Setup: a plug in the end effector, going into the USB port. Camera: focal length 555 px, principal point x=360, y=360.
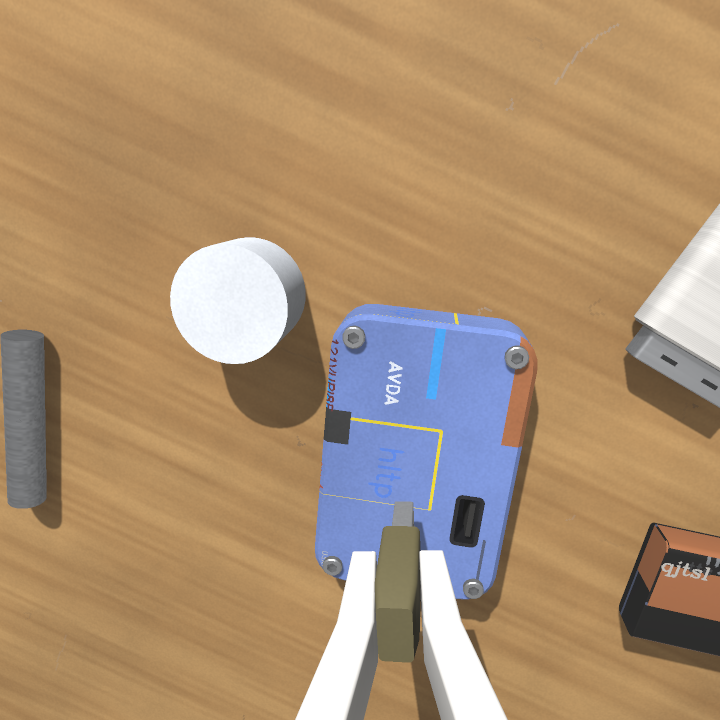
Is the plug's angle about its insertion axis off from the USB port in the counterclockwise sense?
Yes.
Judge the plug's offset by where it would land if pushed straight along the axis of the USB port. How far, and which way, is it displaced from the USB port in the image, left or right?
15.3 mm left
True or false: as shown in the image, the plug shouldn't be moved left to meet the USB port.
True
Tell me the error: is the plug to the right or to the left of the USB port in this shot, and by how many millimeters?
To the left, 15.3 millimeters
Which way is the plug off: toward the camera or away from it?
Toward the camera, 4.1 mm.
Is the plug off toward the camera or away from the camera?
toward the camera
